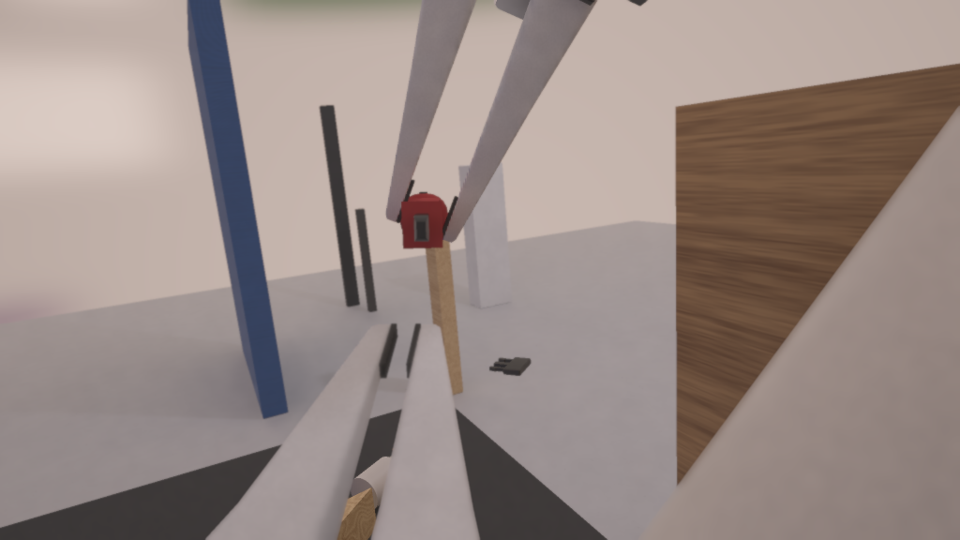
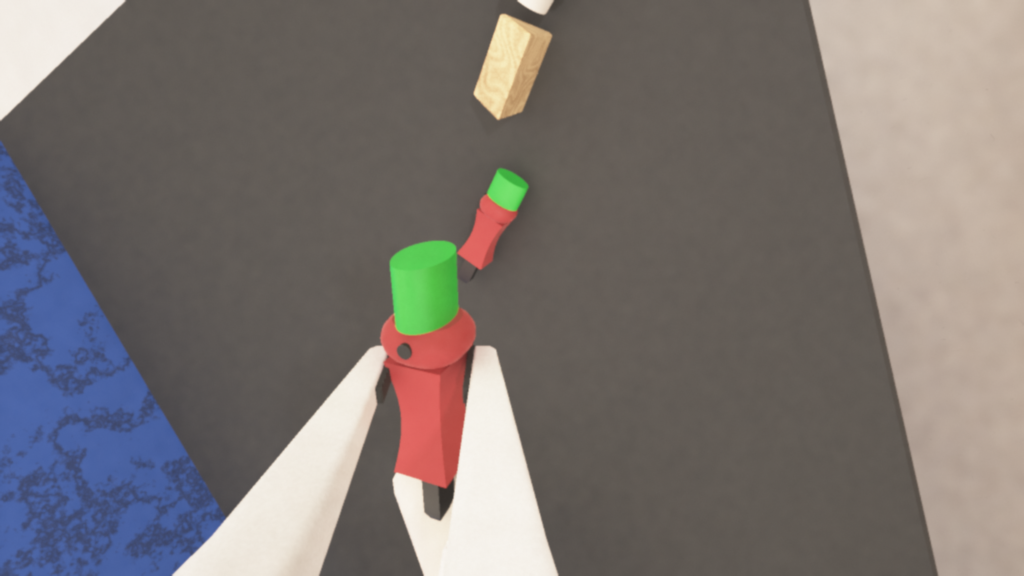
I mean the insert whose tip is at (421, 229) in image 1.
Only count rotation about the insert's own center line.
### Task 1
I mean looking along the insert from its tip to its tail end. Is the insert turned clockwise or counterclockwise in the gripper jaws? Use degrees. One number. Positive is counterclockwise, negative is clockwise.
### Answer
+22
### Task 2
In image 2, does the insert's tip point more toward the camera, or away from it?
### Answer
Away
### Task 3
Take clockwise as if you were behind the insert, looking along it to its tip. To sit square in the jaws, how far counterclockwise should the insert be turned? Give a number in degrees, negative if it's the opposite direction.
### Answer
+22
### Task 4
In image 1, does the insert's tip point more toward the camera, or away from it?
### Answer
Toward
